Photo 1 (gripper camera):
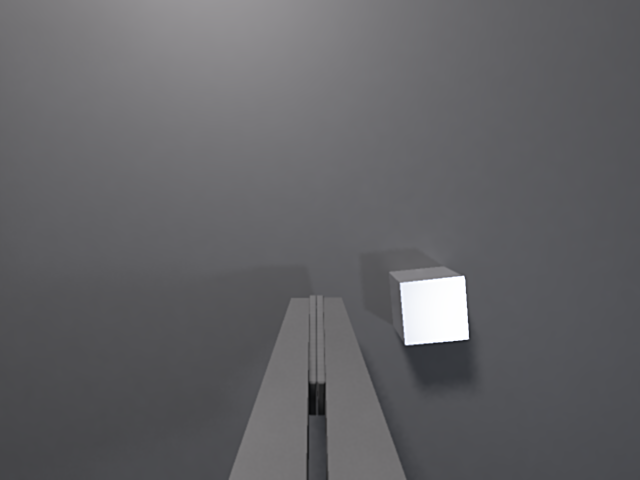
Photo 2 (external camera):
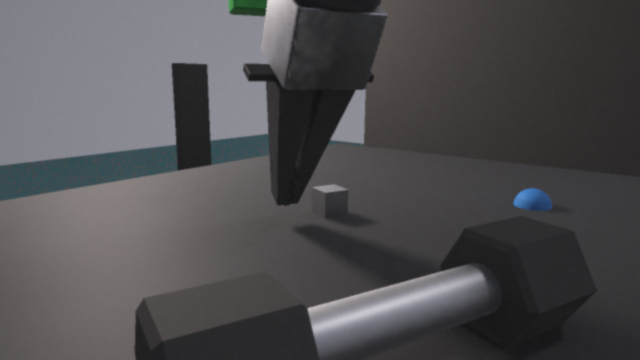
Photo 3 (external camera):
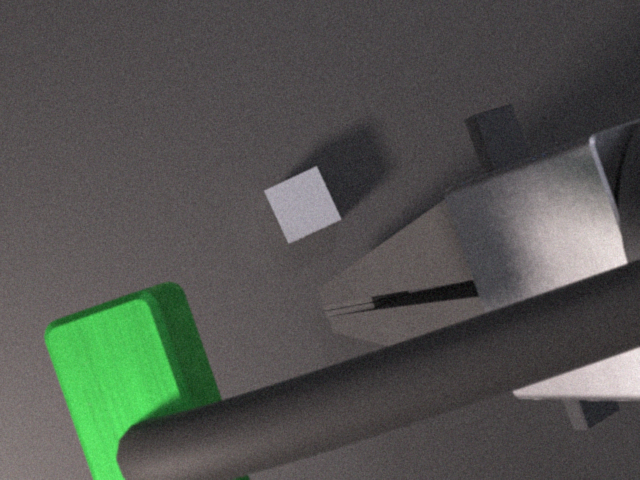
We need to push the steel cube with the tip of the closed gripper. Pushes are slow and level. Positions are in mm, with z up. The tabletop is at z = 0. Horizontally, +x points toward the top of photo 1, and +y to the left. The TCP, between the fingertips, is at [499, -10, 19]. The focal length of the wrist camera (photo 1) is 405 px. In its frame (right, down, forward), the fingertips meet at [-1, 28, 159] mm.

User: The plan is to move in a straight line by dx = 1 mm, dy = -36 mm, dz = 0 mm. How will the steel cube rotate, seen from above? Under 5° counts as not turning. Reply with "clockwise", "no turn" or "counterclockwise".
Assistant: no turn
